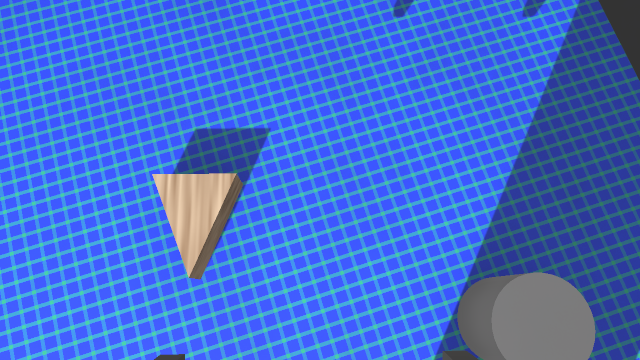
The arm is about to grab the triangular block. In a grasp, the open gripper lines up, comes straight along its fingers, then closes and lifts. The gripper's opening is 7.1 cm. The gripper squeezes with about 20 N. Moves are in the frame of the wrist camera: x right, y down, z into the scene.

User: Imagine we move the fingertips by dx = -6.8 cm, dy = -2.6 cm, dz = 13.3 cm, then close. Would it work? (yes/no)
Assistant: yes
